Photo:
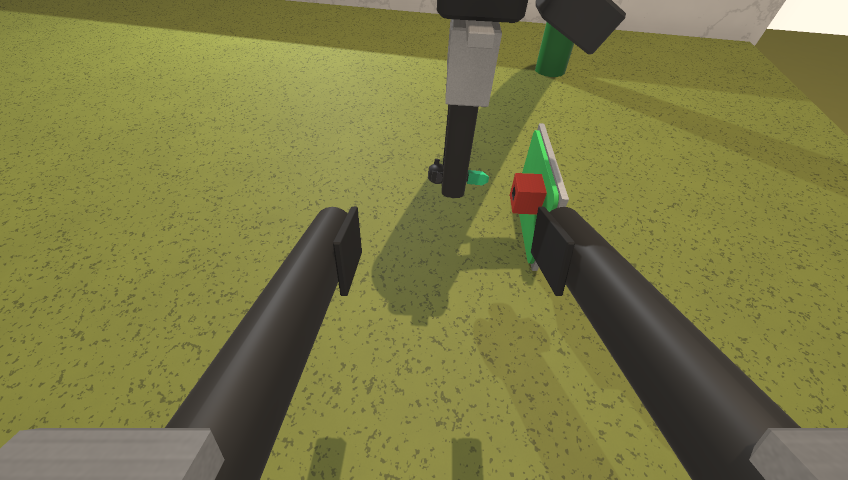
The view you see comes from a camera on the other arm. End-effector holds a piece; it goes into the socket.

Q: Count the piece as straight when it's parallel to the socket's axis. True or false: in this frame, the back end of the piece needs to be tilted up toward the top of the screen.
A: False

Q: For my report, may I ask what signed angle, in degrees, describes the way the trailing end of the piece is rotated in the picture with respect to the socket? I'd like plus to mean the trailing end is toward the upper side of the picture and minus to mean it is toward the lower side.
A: +3°

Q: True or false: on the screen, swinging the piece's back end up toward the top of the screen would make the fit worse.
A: True

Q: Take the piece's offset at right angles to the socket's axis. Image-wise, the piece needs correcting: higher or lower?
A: Lower

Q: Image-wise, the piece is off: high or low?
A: High

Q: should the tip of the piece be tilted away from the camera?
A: no
